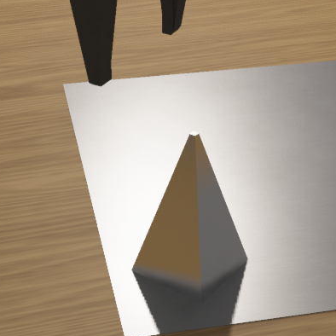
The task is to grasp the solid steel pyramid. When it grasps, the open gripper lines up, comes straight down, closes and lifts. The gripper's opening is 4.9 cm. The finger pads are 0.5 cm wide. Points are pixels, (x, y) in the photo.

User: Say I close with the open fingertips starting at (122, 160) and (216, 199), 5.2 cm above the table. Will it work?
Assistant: No.
